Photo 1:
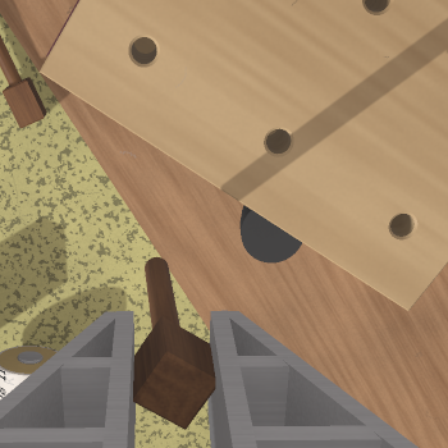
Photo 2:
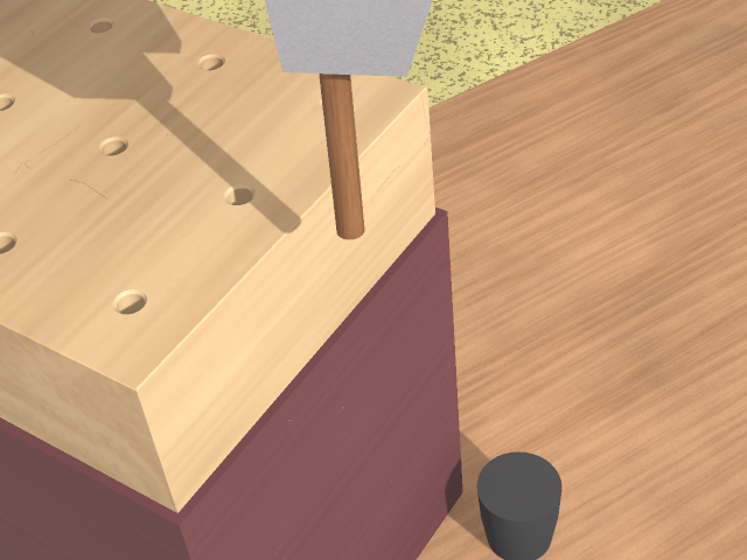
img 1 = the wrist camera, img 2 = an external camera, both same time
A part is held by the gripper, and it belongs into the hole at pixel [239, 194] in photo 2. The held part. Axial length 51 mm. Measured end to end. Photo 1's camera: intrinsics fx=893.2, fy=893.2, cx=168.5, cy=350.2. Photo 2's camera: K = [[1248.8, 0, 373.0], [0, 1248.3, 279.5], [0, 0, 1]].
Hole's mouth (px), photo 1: [278, 142]
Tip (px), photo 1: [156, 268]
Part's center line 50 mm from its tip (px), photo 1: [176, 389]
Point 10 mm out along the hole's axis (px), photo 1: [285, 152]
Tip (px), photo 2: [350, 230]
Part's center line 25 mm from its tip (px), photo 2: [337, 100]
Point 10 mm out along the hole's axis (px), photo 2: [230, 152]
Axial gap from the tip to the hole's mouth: 11 mm
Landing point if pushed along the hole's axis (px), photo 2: [357, 279]
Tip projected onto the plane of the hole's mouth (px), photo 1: [156, 250]

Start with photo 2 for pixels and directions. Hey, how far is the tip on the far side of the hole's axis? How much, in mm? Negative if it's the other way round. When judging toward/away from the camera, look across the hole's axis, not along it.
-27

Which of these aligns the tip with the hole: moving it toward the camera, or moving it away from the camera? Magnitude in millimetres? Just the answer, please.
Away, 27 mm

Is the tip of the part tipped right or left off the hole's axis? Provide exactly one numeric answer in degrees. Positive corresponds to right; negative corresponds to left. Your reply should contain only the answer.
-1

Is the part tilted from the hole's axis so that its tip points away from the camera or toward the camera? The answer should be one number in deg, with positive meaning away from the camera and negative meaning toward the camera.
-3

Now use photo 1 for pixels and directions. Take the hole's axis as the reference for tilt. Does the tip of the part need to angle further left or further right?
Further right

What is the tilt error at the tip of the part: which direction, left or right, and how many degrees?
Left, 3°
